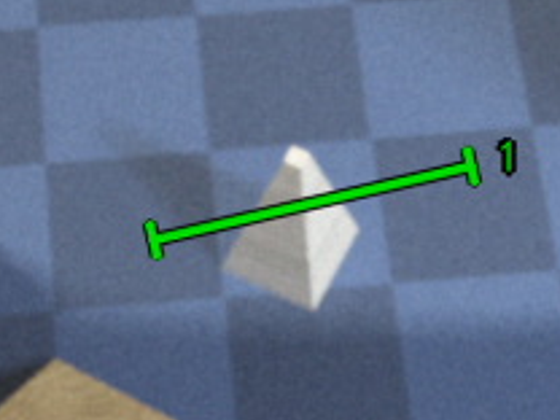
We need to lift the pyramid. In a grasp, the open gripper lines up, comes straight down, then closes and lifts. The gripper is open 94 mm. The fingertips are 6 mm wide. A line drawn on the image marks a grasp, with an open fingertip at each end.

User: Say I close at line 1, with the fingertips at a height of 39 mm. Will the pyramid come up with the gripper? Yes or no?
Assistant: No
